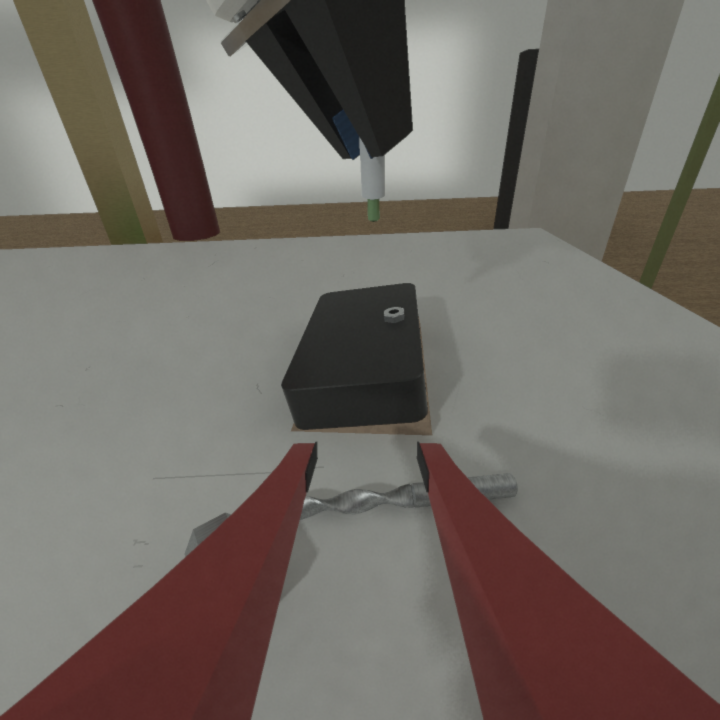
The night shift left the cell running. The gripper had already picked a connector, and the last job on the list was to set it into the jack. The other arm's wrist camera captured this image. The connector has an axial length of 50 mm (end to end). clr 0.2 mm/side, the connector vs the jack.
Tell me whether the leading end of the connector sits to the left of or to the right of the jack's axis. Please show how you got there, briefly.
Tip at (373, 220), jack at (393, 311)
Gap along the axis ≈ 50.5 mm
Pushed straight in, it lands at (387, 318)
Its miss has a component of 6.8 px left
Scale that way ≈ 1.86 px/mm
Offset = 6.8 / 1.86 = 3.7 mm
=> Left

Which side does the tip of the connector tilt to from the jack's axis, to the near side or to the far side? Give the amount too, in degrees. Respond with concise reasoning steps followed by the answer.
If it were straight, the connector would be seen about 78° from end-on
It's seen about 69° from end-on
Its back end leans 78 - 69 = 9° to the near side, so its tip points to the far side
=> 9° to the far side

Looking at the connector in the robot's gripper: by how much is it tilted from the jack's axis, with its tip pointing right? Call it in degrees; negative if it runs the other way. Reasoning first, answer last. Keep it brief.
Tip at (373, 220)
20 mm back along its center line: (372, 173)
If it were straight, that would be at (366, 172)
The difference has a component of 5.7 px right
At about 2.35 px/mm, that's 5.7 / 2.35 = 2.4 mm
Its back end leans asin(2.4 / 20) = 7° that way, so its tip points left
=> -7

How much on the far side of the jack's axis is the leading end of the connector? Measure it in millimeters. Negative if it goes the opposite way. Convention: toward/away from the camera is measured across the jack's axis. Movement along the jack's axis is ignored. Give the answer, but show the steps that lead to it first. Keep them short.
Tip at (373, 220), jack at (393, 311)
Gap along the axis ≈ 50.5 mm
Pushed straight in, it lands at (387, 318)
Its miss has a component of 5.6 px to the near side
Scale that way ≈ 0.81 px/mm
Offset = 5.6 / 0.81 = 6.9 mm
=> -6.9

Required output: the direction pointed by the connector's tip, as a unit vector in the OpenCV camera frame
[0.03, 0.75, 0.66]

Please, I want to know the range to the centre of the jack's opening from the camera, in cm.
20.2 cm

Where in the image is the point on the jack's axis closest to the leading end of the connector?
(381, 215)
